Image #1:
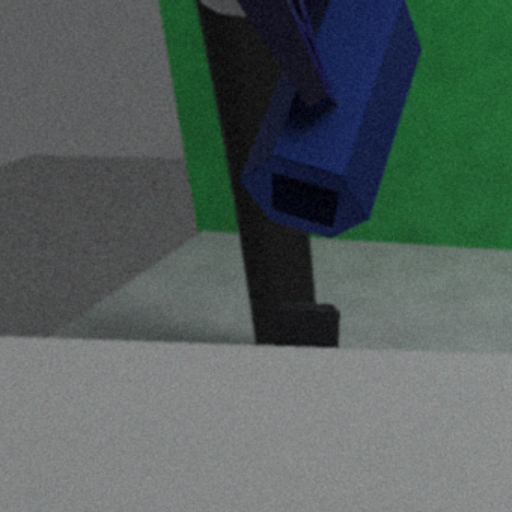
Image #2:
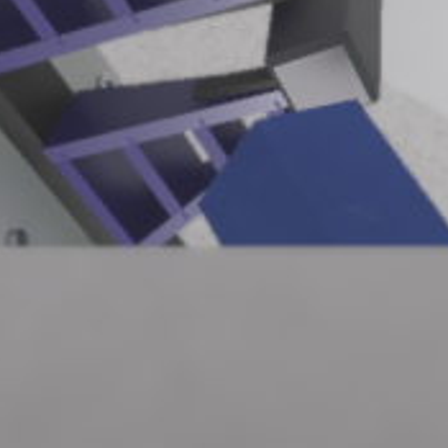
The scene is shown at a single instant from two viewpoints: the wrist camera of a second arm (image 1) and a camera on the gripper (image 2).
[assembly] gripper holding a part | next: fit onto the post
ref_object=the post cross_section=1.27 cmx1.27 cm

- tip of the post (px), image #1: (307, 303)
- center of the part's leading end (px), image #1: (303, 201)
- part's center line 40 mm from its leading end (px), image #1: (358, 45)
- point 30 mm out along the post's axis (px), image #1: (312, 148)
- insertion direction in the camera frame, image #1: [-0.04, 0.99, 0.12]
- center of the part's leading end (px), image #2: (295, 178)
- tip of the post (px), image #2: (322, 85)
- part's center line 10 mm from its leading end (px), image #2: (331, 234)
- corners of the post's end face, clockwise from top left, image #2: (270, 67), (342, 43), (372, 103), (303, 124)
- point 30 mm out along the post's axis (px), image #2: (309, 241)
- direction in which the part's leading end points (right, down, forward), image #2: [-0.46, -0.70, 0.55]
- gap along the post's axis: 20 mm
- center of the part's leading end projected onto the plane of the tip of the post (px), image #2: (305, 82)
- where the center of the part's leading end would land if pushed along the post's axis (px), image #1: (300, 303)
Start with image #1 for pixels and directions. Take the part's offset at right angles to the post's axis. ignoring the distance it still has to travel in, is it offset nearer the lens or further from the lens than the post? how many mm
nearer the lens, 2 mm
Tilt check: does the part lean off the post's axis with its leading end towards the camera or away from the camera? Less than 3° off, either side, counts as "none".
towards
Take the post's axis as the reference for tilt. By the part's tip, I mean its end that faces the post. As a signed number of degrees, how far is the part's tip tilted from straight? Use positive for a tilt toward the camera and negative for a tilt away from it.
+25°
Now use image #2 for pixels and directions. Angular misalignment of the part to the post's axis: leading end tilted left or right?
left
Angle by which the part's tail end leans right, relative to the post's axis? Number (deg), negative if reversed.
29
